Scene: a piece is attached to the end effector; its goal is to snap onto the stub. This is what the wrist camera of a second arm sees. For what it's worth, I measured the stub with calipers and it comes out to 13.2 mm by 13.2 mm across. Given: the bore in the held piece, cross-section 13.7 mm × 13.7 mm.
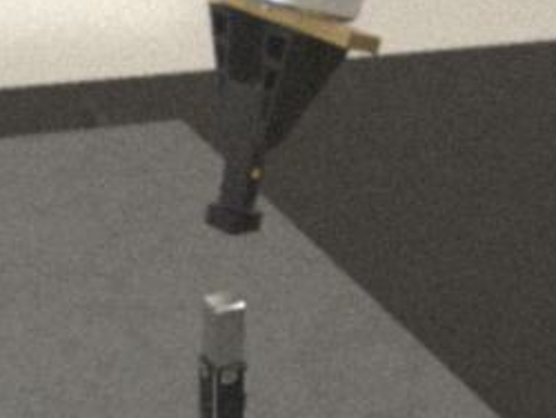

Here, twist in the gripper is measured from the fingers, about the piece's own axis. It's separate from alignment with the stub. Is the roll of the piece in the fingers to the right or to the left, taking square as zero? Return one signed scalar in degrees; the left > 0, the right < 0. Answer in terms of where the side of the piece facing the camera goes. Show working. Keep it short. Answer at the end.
Across its leading end, its midline runs from [217, 220] to [246, 234]
Square in the fingers, that would run from [222, 220] to [242, 234]
So it's rolled about 15° to the right
=> -15
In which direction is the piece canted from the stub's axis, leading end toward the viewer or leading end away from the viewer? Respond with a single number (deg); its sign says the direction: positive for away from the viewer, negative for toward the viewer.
-6
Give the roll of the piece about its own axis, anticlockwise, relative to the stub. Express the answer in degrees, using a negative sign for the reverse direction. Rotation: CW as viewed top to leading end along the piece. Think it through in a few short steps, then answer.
Across its leading end, its midline runs from [217, 220] to [246, 234]
Matched to the stub, that would run from [222, 220] to [241, 234]
So it's rolled about 16° anticlockwise
=> 16
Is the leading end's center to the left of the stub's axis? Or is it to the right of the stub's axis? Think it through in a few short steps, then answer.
Leading end at [231, 227], stub at [223, 299]
Gap along the axis ≈ 4.6 mm
Pushed straight on, it lands at [231, 236]
Its miss has a component of 7.9 px to the right
Scale that way ≈ 2.3 px/mm
Offset = 7.9 / 2.3 = 3.4 mm
=> right
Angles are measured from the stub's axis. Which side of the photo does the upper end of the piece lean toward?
The right.
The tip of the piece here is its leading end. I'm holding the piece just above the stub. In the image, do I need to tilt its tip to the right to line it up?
Yes
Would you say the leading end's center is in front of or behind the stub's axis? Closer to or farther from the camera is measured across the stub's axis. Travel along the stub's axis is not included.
behind
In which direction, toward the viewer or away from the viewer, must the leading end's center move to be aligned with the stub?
toward
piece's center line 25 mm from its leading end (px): [241, 174]
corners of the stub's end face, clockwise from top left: [203, 296], [229, 290], [243, 303], [216, 309]
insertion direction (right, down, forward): [0.02, 0.85, 0.53]
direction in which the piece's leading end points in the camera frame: [-0.16, 0.88, 0.44]
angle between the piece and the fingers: 4 deg
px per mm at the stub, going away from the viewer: 1.2
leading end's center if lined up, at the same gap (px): [223, 289]
